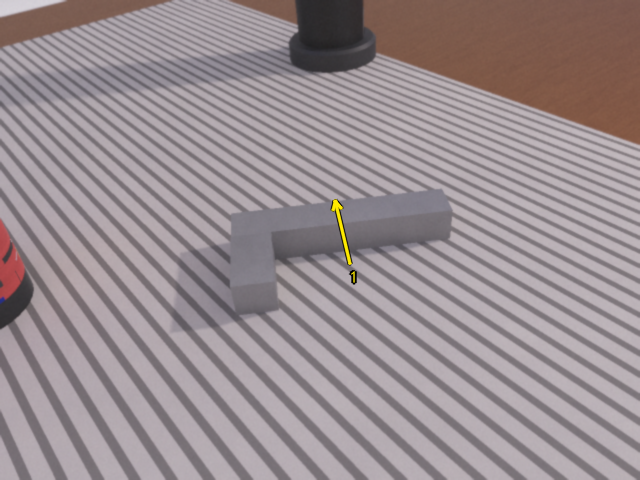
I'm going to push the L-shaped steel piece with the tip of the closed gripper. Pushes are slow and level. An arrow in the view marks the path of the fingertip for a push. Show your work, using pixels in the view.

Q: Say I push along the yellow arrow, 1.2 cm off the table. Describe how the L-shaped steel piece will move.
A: Center of mass: (320, 236)
Path: (349, 263) to (335, 201)
Looking along the push, its line passes 1.3 cm right of the center of mass.
Pushing on the right turns it counterclockwise.
Answer: It slides, and turns counterclockwise by about 35° (seen from above).
